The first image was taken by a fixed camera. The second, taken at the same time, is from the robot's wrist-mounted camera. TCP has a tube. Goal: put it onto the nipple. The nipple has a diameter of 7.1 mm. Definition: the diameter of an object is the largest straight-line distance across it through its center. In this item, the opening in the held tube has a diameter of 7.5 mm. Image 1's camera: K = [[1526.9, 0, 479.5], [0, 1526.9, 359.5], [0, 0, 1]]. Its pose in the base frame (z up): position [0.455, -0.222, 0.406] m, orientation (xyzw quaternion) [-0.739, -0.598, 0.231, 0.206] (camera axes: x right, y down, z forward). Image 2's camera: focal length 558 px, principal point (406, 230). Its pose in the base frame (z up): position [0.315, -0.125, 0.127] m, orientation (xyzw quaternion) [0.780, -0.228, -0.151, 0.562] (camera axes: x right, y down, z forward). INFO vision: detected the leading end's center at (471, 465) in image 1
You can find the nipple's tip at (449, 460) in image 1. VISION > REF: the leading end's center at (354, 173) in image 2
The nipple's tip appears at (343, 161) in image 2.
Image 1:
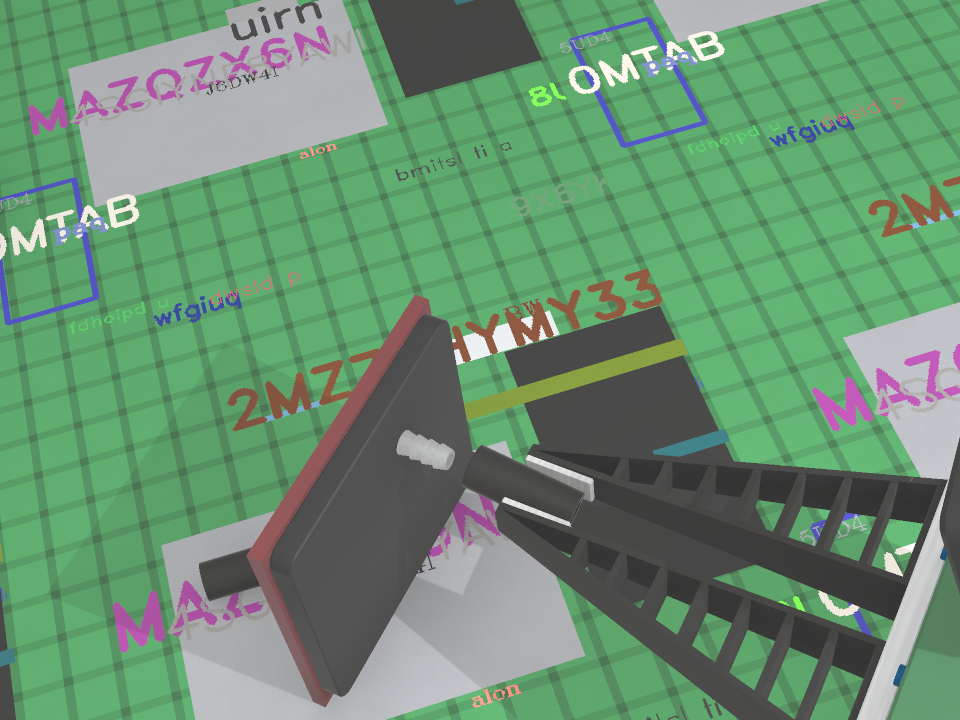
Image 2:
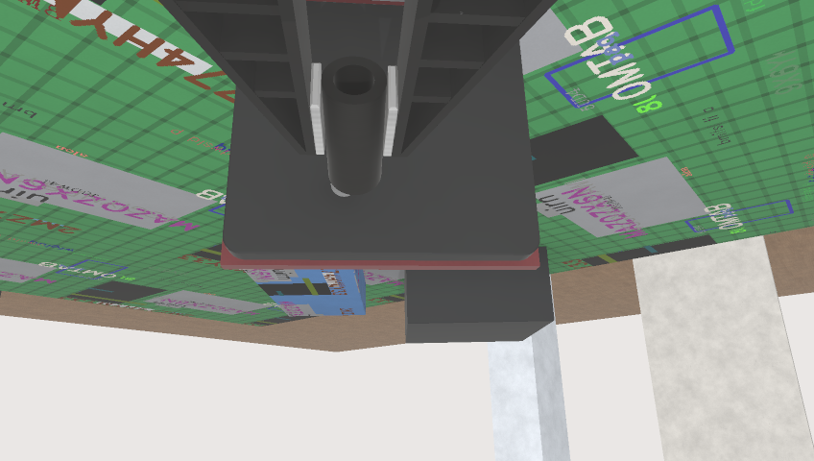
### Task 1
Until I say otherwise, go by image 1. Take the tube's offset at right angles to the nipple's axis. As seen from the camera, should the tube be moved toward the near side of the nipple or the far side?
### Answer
far
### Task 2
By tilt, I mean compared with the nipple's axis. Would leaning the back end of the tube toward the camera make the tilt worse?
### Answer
No
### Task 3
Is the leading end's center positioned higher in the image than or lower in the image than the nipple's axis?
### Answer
higher
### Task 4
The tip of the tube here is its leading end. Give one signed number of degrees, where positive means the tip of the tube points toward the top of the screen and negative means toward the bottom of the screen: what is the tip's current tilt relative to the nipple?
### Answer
4
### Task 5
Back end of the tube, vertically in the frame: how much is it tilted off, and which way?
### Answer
4°, down
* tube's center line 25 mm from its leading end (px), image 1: (559, 507)
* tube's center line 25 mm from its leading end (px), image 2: (354, 95)
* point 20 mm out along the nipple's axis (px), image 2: (342, 119)
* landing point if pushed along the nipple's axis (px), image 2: (354, 189)
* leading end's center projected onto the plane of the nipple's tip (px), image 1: (441, 453)
